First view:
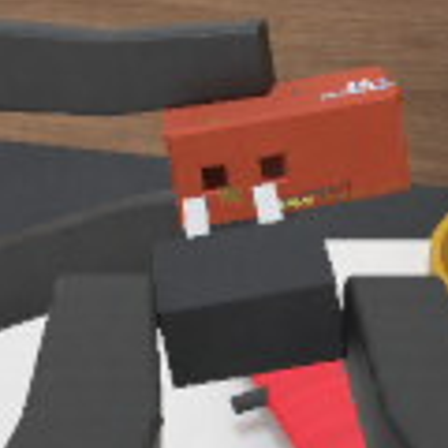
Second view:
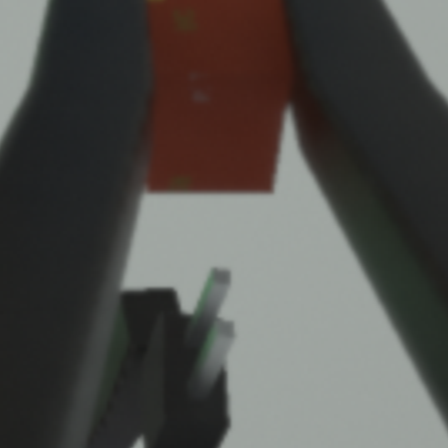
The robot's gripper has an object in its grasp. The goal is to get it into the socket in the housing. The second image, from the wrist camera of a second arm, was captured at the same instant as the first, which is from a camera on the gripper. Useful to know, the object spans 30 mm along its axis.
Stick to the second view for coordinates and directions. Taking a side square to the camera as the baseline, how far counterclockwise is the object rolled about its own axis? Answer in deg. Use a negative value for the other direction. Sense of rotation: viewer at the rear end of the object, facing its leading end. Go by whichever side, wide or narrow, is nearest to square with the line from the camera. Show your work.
Across its leading end, its midline runs from (214, 300) to (232, 303)
Square to the camera, that would run from (215, 297) to (232, 306)
So it's rolled about 23° clockwise
Answer: -23

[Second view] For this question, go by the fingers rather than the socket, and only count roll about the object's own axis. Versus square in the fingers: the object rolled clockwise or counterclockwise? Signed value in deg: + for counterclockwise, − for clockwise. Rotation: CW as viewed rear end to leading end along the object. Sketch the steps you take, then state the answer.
Across its leading end, its midline runs from (214, 300) to (232, 303)
Square in the fingers, that would run from (214, 302) to (232, 301)
So it's rolled about 12° counterclockwise
Answer: 12

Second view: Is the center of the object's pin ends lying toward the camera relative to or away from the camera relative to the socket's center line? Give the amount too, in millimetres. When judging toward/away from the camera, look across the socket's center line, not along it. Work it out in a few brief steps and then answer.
The second view: leading end at (223, 302), socket at (198, 131)
The first view: leading end at (229, 201), socket at (243, 174)
Let g be the gap along the axis, d the offset away from the second view's camera, and s the offset to the right in the second view
s ≈ 5.3 mm
In the second view it looks 21.6 mm out along the axis: 0.67 g - 0.75 d + 0.02 s = 21.6
In the first view it looks -2.2 mm across the axis (right is positive): 0.99 d - 0.1 s = -2.2
Solving: g = 30.2 mm, d = -1.7 mm
Answer: 1.7 mm toward

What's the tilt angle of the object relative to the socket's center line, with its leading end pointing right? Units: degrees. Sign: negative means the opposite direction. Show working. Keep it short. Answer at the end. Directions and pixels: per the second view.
Leading end at (223, 302)
20 mm back along its center line: (187, 382)
If it were straight, that would be at (212, 383)
The difference has a component of 24.9 px left
At about 7.17 px/mm, that's 24.9 / 7.17 = 3.5 mm
Its rear end leans asin(3.5 / 20) = 10° that way, so its leading end points right
Answer: 10
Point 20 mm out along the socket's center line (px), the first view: (253, 214)
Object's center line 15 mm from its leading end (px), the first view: (240, 263)
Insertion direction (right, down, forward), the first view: [0.03, -0.33, 0.94]
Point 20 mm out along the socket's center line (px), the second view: (188, 237)
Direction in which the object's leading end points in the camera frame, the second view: [0.18, -0.71, -0.68]
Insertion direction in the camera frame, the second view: [0.00, -0.73, -0.69]
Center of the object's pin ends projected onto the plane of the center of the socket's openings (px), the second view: (243, 148)
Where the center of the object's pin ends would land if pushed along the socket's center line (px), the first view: (219, 141)
